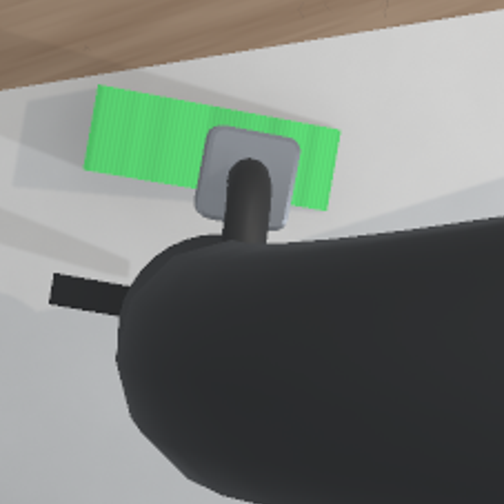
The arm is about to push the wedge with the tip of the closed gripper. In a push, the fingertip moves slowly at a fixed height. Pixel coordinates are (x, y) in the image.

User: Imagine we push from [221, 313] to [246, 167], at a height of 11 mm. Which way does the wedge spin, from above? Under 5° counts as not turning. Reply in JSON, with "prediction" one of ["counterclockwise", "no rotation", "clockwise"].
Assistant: {"prediction": "counterclockwise"}
